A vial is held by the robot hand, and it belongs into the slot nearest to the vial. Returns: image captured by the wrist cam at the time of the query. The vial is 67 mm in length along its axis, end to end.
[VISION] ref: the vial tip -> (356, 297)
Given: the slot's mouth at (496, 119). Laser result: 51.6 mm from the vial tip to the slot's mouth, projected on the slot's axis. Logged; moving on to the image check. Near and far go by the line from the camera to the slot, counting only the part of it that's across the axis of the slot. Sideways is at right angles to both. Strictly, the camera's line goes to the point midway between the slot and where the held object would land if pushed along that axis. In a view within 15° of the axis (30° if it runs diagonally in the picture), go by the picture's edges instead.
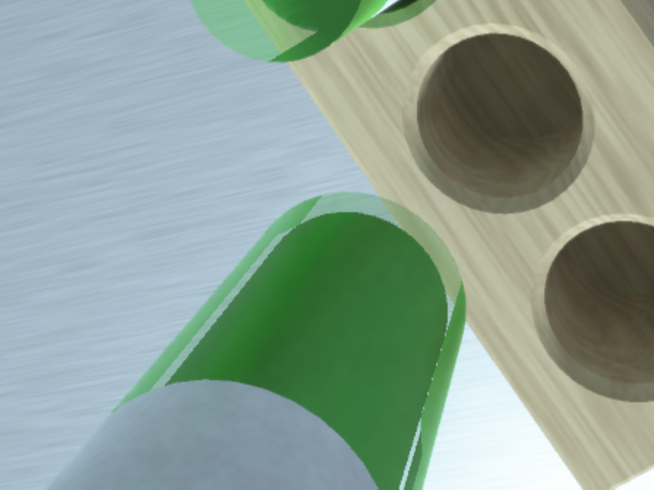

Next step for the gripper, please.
Swing the vial's rear end 2 deg left and 2 deg farther from the camera, pivoting on its leading end. Shift the vial 4.0 mm right and 4.8 mm closer to the camera. Then push it straight in.
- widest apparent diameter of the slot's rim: 172 px
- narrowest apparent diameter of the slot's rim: 162 px
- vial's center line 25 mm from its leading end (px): (269, 462)
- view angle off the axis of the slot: 19 deg
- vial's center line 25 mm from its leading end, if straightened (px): (251, 467)
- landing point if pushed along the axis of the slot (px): (459, 132)
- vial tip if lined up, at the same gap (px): (413, 280)
